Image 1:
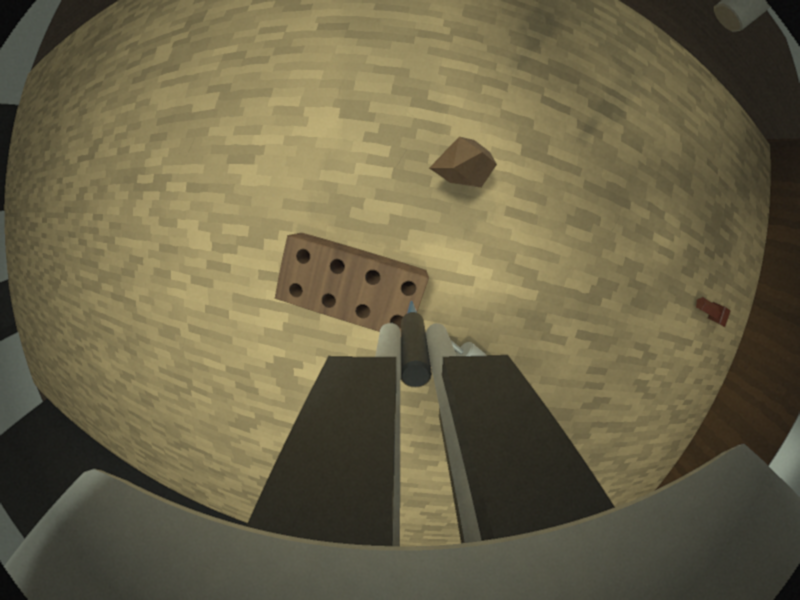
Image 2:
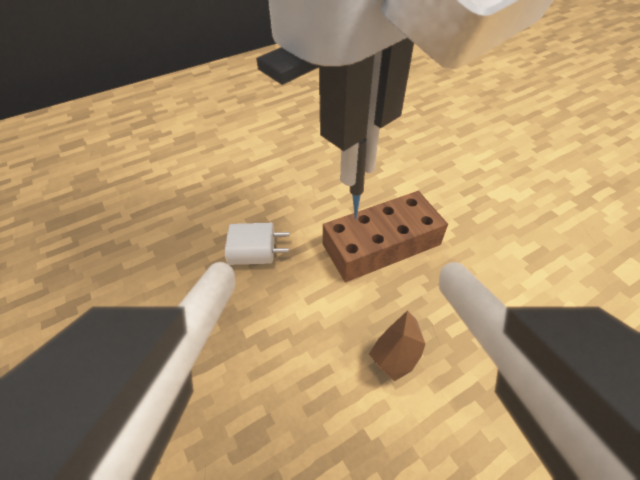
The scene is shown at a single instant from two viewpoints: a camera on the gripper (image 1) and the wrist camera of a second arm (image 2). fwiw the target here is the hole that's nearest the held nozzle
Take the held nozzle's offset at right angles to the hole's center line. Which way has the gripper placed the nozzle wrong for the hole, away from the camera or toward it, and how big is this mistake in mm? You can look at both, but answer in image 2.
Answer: Toward the camera, 2.7 mm.
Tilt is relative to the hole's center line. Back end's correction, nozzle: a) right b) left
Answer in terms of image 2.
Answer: a
